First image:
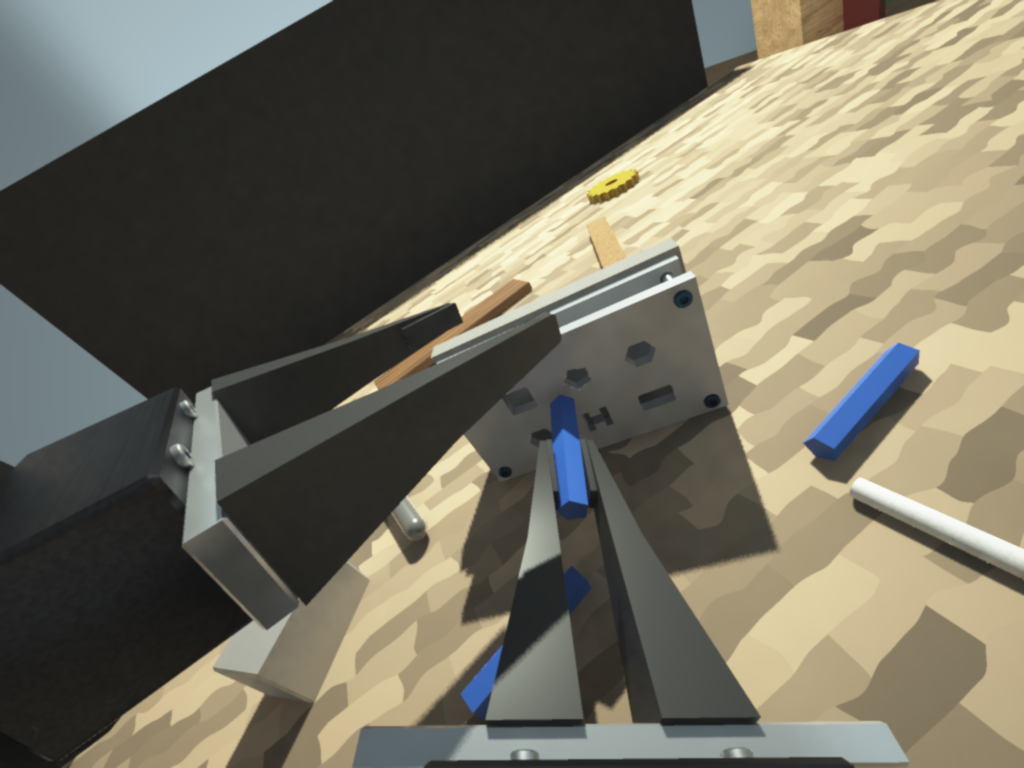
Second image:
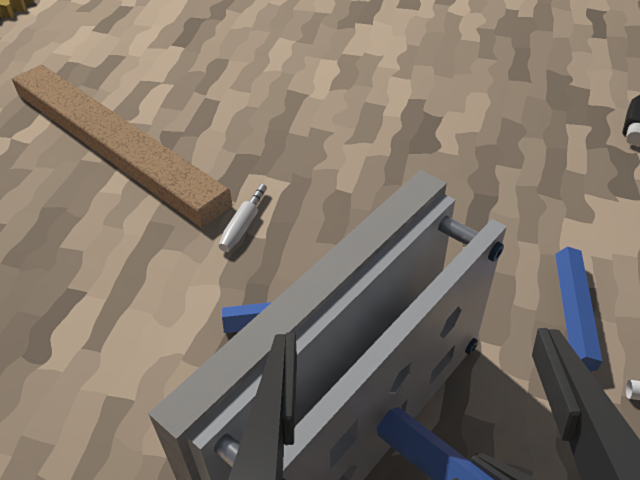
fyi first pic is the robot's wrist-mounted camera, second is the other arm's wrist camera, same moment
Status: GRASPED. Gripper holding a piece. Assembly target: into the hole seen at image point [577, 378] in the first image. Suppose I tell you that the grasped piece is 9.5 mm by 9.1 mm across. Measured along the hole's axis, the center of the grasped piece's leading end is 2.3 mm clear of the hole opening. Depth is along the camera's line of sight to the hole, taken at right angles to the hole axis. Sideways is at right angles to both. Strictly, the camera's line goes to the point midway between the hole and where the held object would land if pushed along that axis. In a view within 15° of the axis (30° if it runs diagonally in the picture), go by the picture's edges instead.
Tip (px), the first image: [563, 404]
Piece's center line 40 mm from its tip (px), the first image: [570, 486]
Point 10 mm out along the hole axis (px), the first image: [580, 395]
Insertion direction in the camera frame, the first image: [0.01, -0.59, 0.81]
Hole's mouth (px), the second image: [401, 379]
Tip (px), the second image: [386, 420]
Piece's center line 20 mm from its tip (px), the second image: [448, 468]
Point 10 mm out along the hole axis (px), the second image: [432, 400]
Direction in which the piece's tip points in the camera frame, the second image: [-0.73, -0.49, 0.47]
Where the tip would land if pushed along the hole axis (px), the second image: [379, 415]
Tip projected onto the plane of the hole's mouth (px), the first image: [562, 400]

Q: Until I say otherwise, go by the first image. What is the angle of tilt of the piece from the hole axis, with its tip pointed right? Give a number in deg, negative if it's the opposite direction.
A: 2

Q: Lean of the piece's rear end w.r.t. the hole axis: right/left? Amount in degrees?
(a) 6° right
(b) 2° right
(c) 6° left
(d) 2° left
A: d

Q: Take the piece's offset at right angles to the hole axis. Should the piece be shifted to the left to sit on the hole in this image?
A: No

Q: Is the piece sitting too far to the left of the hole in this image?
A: Yes

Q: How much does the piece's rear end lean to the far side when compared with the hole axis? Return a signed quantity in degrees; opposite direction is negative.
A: 1

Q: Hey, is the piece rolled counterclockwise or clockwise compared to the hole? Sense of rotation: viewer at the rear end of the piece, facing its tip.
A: Clockwise

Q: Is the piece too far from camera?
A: Yes
